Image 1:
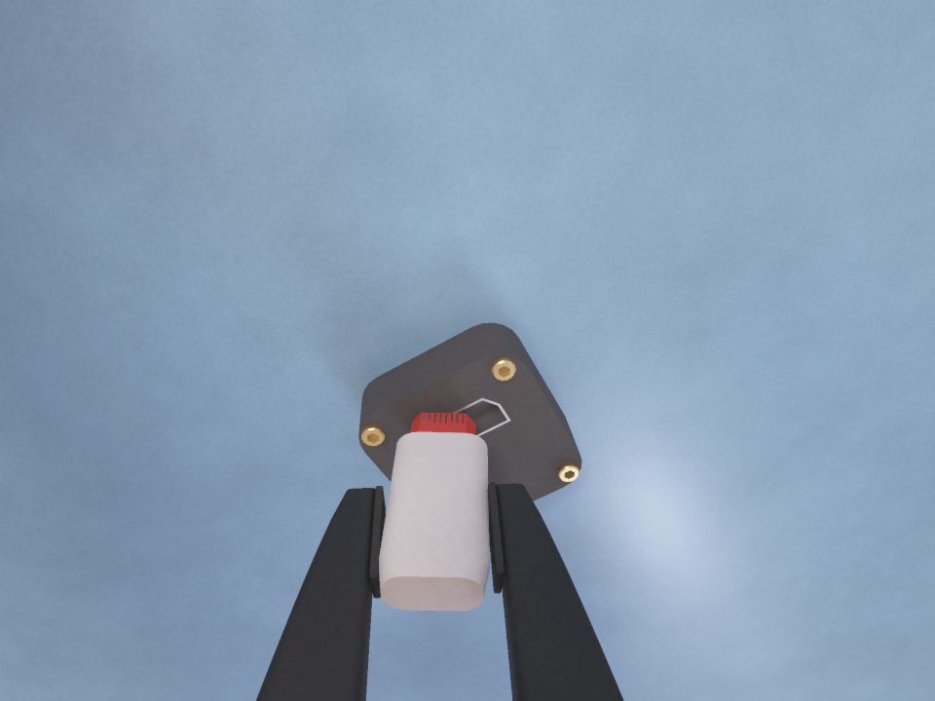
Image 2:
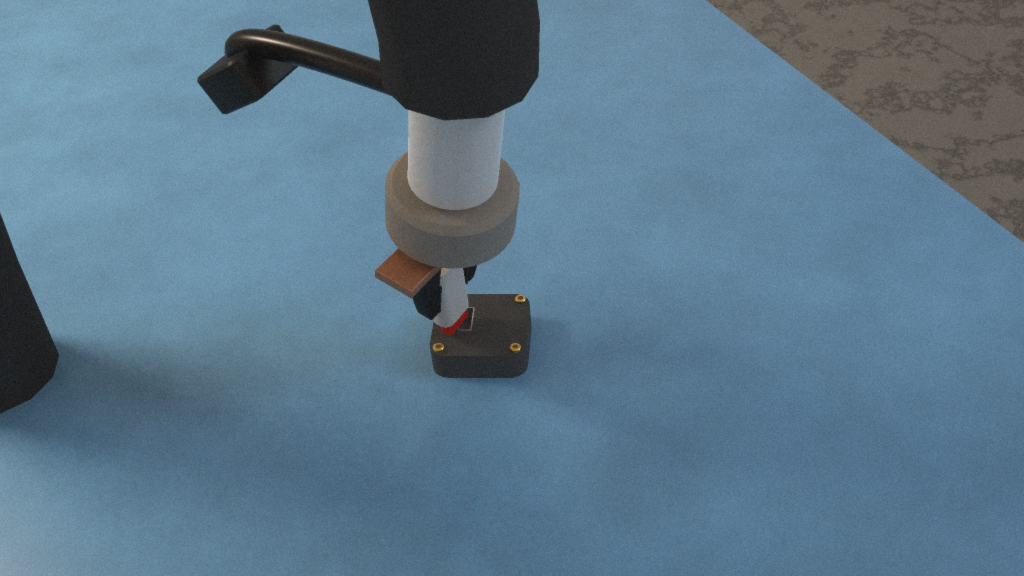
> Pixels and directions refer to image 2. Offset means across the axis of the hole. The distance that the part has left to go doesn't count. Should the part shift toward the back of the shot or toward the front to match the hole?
Toward the back
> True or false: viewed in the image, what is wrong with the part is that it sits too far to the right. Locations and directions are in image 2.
False
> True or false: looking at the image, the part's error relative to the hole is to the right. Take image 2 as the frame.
False
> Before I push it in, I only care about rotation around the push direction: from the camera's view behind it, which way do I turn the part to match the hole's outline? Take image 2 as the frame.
Counterclockwise
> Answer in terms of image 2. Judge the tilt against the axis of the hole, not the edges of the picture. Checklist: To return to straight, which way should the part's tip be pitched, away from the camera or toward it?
The tip should be pitched 7.3° toward the camera.
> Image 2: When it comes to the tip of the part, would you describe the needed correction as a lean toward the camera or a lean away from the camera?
Toward
